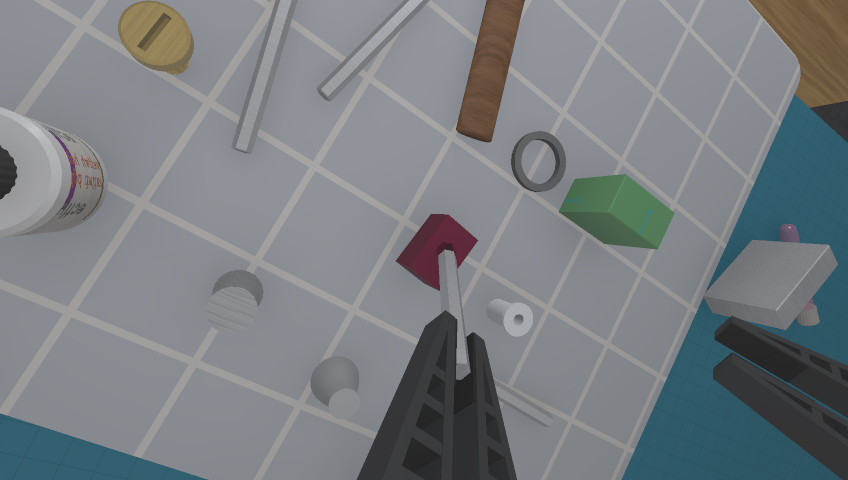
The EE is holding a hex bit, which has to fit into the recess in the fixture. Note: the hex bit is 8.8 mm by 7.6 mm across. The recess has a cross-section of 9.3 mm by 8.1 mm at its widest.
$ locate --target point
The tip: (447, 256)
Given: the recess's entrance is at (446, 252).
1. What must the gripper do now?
Tilt the hex bit's rear end 26.0° up in the image and 12.7° farther from the camera, pivoting on its tip. Move the hex bit 1.9 mm up in the image. Then push it straight in.
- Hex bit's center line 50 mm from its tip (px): (452, 319)
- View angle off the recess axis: 22.5°
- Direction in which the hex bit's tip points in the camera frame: [-0.02, -0.42, 0.91]
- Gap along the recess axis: 3.0 mm
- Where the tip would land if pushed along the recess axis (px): (444, 256)
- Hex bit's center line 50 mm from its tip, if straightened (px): (497, 270)
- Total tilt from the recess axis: 28.7°
